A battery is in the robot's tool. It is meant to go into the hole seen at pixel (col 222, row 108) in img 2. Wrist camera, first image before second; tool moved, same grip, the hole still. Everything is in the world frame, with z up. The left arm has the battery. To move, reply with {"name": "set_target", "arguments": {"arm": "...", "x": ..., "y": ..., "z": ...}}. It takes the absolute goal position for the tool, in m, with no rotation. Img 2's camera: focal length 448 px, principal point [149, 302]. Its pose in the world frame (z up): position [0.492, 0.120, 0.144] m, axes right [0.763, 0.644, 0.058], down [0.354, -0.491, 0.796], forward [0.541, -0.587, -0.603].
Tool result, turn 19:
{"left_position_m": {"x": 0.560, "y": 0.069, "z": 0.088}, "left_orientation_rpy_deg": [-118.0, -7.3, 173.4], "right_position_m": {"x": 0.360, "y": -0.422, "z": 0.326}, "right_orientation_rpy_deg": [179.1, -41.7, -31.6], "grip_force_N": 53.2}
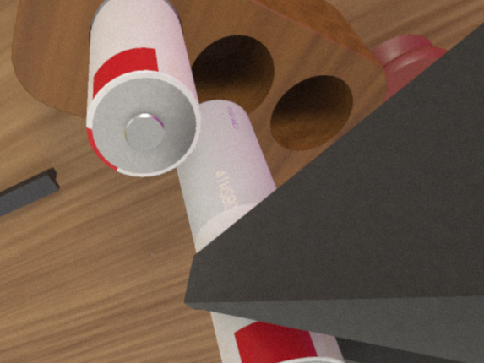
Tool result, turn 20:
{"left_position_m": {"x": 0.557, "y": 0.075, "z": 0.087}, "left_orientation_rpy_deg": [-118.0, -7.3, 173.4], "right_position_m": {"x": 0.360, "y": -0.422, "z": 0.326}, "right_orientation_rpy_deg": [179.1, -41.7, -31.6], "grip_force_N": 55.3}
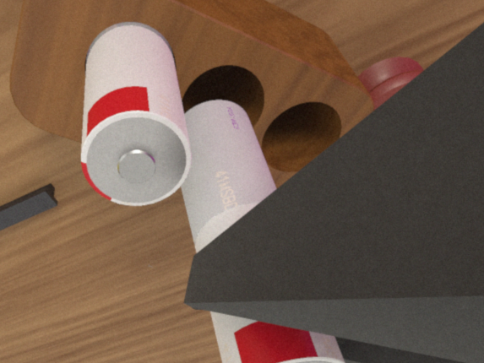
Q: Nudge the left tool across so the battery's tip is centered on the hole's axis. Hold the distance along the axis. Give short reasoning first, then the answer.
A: Now at {"x": 0.557, "y": 0.075, "z": 0.087}
Move by {"x": -0.002, "y": 0.006, "z": 0.000}
x: 0.557 - 0.002 = 0.555
y: 0.075 + 0.006 = 0.081
z: 0.087 + 0.000 = 0.087
=> {"name": "set_target", "arguments": {"arm": "left", "x": 0.555, "y": 0.081, "z": 0.087}}
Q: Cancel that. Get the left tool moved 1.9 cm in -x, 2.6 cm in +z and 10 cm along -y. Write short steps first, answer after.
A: Now at {"x": 0.557, "y": 0.075, "z": 0.087}
Move by {"x": -0.019, "y": -0.100, "z": 0.026}
x: 0.557 - 0.019 = 0.538
y: 0.075 - 0.100 = -0.025
z: 0.087 + 0.026 = 0.113
=> {"name": "set_target", "arguments": {"arm": "left", "x": 0.538, "y": -0.025, "z": 0.113}}
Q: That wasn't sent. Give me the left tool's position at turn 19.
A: {"x": 0.560, "y": 0.069, "z": 0.088}
